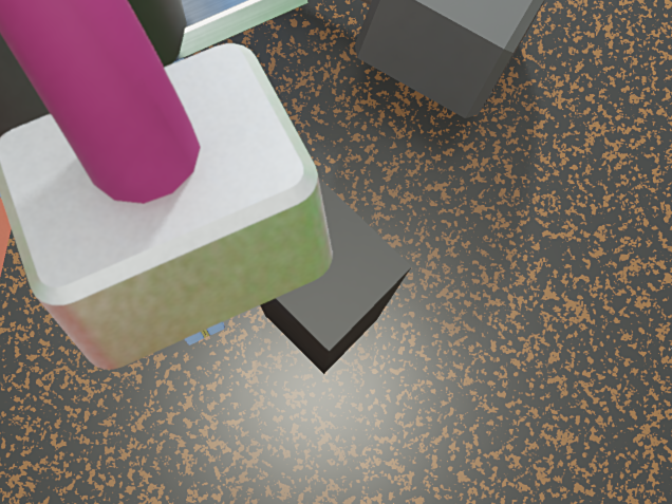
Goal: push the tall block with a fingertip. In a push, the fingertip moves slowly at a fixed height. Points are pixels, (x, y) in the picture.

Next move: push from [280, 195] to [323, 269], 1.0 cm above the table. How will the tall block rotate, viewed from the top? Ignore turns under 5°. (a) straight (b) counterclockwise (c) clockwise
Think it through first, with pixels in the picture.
In the picture, it goes mostly down.
The center of mass is at [322, 296]. Projected to the push's height, it's at [321, 314].
The push's line passes right of the center of mass.
Pushing down, right of the center of mass, turns it clockwise.
Answer: c
